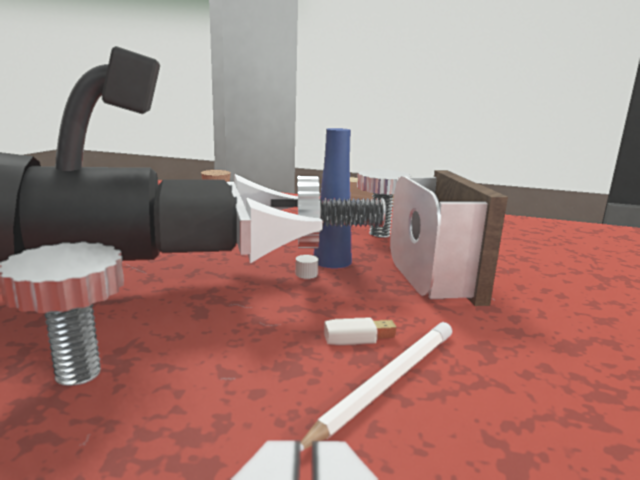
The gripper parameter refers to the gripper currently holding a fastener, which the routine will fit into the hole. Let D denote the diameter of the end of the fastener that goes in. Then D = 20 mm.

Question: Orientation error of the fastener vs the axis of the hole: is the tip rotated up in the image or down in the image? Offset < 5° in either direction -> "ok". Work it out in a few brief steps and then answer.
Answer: Tip at (383, 212)
50 mm back along its center line: (309, 212)
If it were straight, that would be at (310, 213)
The difference has a component of 0.6 px up in the image
At about 1.5 px/mm, that's 0.6 / 1.5 = 0.4 mm
Its tail end leans asin(0.4 / 50) = 0° that way
=> ok

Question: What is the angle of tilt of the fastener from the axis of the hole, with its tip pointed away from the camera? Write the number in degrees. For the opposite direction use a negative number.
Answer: -6

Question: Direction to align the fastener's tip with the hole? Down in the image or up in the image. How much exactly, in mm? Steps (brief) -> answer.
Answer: Tip at (383, 212), hole at (414, 225)
Gap along the axis ≈ 22.6 mm
Pushed straight in, it lands at (415, 212)
Its miss has a component of 13.0 px up in the image
Scale that way ≈ 1.46 px/mm
Offset = 13.0 / 1.46 = 8.9 mm
=> Down, 8.9 mm
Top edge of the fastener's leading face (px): (383, 199)
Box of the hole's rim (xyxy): [409, 210, 419, 240]
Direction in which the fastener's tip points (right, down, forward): [1.00, 0.00, 0.05]
